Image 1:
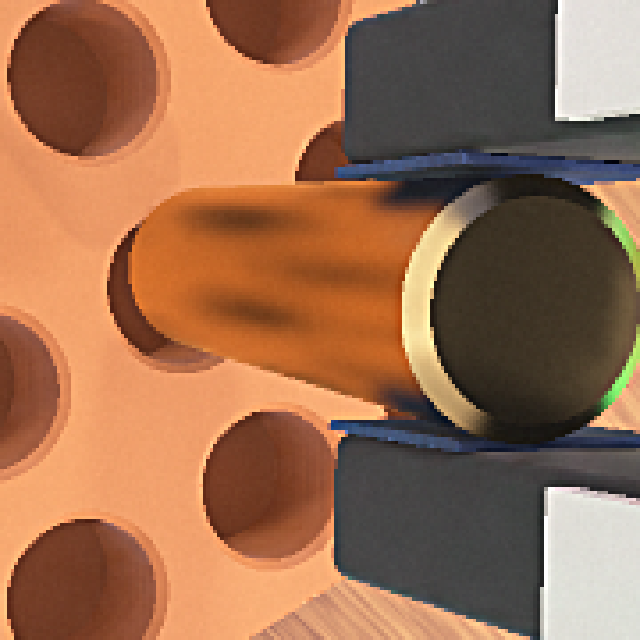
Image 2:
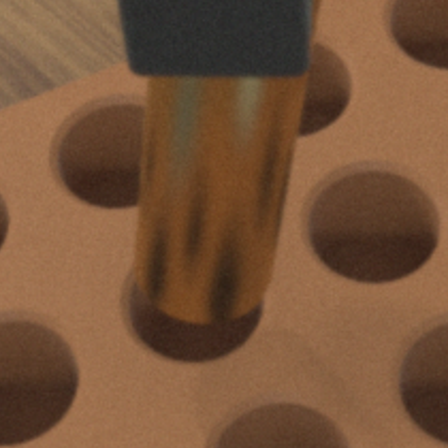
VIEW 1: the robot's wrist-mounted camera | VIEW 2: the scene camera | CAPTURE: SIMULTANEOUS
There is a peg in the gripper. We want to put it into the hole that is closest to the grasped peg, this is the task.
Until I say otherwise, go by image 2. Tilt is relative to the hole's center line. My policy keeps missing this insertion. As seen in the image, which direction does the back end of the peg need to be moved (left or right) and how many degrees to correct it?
Left, 8 degrees

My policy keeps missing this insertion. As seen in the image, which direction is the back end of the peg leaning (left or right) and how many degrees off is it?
Right, 8 degrees

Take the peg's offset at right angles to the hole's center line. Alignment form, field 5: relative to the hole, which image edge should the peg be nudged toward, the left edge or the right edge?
Left edge

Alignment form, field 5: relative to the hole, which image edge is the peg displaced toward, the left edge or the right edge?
Right edge

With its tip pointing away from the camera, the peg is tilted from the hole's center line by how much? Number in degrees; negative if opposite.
-1

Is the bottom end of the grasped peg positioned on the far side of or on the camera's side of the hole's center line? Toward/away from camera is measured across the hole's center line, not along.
camera's side

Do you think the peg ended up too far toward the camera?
Yes
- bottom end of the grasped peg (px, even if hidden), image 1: (204, 267)
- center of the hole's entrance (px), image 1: (183, 287)
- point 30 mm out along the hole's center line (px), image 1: (280, 288)
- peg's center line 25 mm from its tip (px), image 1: (261, 275)
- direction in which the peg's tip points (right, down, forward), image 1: [-0.28, -0.06, 0.96]
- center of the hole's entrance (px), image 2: (195, 297)
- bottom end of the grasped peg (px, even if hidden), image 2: (202, 269)
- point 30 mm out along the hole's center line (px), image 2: (179, 185)
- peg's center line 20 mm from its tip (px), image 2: (213, 187)
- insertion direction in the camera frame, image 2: [0.06, 0.65, 0.76]
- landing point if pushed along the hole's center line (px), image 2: (208, 312)
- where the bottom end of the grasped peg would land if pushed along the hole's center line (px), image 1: (169, 268)
